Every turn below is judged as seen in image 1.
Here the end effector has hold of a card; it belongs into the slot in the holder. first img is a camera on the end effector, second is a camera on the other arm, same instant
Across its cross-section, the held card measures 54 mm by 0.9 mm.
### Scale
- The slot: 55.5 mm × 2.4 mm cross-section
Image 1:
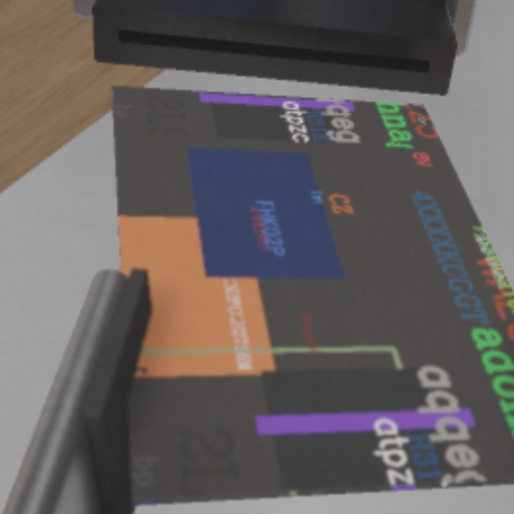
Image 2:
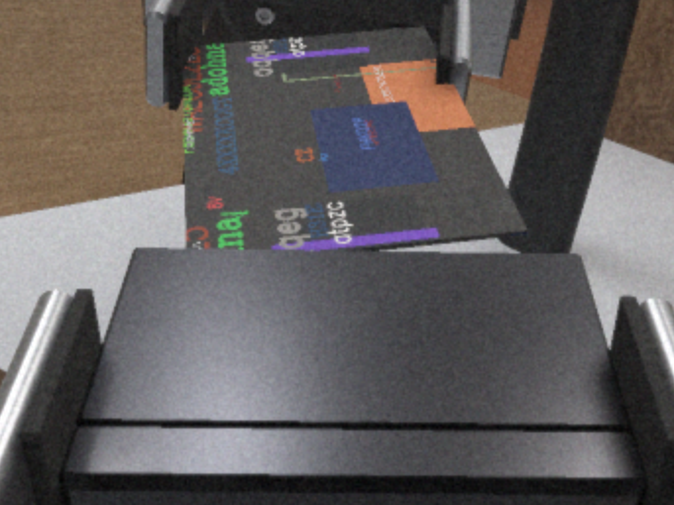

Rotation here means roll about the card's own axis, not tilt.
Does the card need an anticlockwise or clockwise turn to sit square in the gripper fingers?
anticlockwise
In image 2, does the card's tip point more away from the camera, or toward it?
toward
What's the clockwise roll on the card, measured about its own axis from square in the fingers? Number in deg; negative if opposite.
+9
